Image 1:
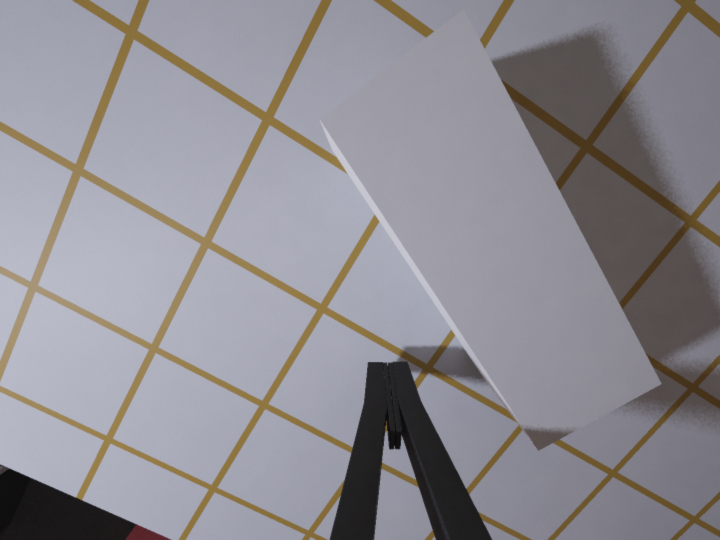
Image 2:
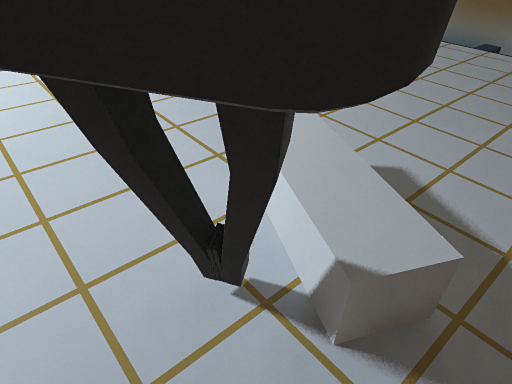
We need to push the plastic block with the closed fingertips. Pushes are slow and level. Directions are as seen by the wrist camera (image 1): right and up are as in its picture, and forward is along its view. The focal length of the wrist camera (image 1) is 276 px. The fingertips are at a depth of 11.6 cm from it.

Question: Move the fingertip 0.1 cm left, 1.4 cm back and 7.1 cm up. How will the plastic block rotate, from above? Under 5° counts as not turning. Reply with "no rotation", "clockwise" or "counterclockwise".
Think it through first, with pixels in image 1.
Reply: The push goes from [387, 371] to [388, 192].
In image 1, it goes mostly up.
The center of mass is at [480, 255]. Projected to the push's height, it's at [470, 252].
The push's line passes left of the center of mass.
Pushing up, left of the center of mass, turns it clockwise.
Answer: clockwise

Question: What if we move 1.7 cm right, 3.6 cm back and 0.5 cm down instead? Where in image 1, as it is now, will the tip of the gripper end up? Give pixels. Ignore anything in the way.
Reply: [457, 435]

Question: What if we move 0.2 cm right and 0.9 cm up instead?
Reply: [391, 349]
